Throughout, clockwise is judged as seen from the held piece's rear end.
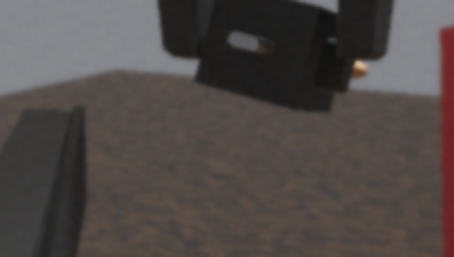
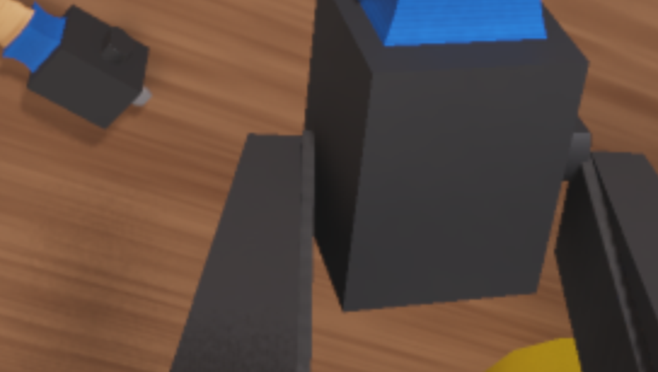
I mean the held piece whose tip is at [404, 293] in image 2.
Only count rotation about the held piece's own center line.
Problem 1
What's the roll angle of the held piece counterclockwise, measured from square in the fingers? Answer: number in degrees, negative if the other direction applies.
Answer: 14
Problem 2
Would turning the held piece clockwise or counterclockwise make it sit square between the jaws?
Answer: Clockwise
